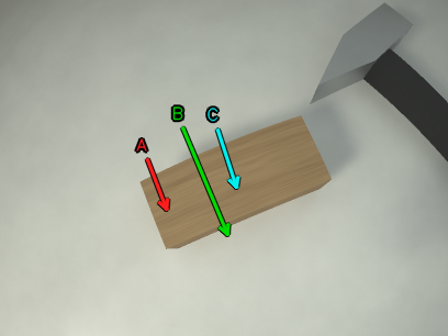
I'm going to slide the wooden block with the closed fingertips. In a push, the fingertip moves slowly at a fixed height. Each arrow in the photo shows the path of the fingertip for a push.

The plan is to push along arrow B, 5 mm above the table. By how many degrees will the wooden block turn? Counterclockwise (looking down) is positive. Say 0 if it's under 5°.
56

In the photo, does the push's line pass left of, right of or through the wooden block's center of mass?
Left of it

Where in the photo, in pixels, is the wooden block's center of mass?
[235, 183]

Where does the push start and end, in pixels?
From [183, 128] to [227, 234]
